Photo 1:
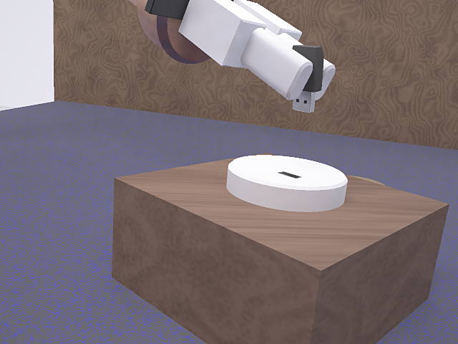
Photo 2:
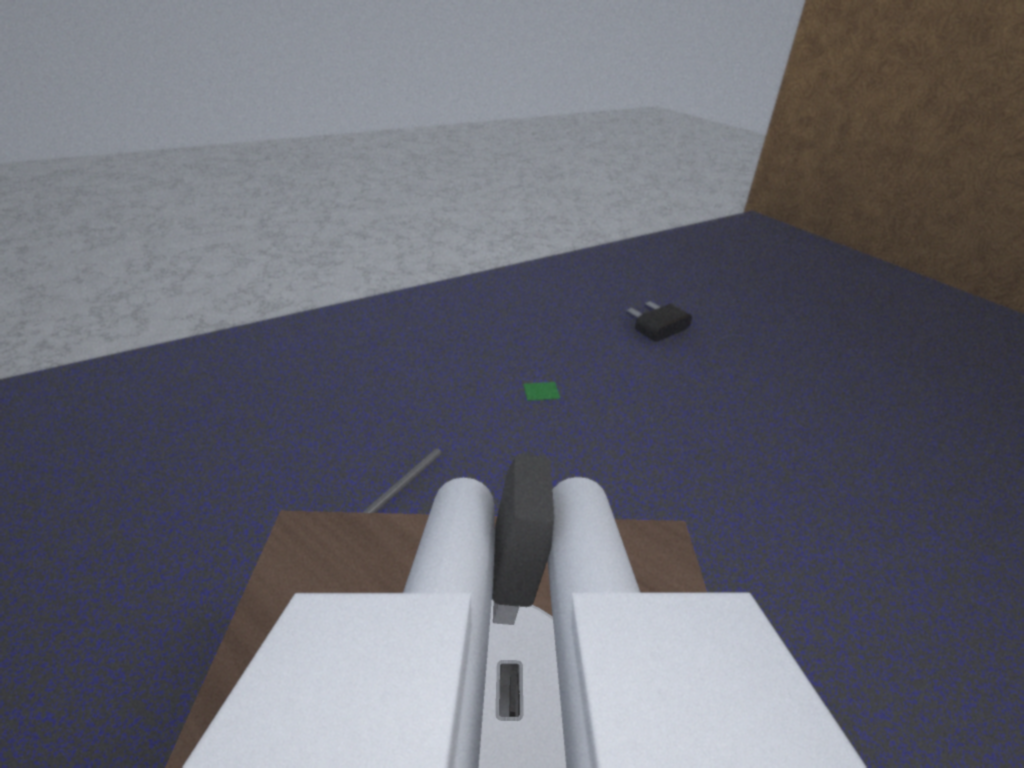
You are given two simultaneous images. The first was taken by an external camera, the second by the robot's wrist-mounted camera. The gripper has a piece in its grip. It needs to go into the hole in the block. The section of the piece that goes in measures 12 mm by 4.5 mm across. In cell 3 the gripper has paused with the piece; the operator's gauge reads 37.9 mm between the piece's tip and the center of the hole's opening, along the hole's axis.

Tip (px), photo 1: [303, 110]
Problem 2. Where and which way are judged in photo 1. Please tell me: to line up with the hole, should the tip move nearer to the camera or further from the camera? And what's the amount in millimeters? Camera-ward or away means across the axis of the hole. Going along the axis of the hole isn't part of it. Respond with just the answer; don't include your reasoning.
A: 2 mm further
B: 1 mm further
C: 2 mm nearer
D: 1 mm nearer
D
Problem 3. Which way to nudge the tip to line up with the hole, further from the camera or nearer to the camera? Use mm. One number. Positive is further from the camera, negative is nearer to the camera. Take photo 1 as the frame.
-1
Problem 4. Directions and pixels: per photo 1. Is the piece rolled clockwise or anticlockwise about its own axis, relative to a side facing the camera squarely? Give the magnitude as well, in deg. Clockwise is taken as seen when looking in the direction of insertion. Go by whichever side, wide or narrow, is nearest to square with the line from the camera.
35° clockwise
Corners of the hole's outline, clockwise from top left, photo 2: [500, 663], [519, 663], [519, 717], [498, 716]
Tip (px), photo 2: [503, 597]
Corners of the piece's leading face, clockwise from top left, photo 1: [292, 109], [296, 108], [314, 111], [309, 113]
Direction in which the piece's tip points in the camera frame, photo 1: [-0.01, 0.94, 0.35]
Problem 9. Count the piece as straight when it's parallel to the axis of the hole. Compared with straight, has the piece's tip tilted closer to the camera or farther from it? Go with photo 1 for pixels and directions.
Farther from the camera.
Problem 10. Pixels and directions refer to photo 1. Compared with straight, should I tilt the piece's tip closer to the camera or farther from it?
Closer to the camera.
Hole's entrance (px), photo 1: [289, 174]
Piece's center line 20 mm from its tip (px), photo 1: [305, 74]
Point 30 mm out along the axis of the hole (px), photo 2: [513, 626]
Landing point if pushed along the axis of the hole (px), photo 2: [500, 680]
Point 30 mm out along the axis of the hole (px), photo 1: [296, 124]
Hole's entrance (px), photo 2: [509, 689]
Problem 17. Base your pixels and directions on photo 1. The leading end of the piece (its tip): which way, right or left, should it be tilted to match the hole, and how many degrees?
Left, 4°
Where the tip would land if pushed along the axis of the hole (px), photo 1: [294, 175]
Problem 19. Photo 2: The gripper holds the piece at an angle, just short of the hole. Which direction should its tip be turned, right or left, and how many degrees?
Right, 7 degrees
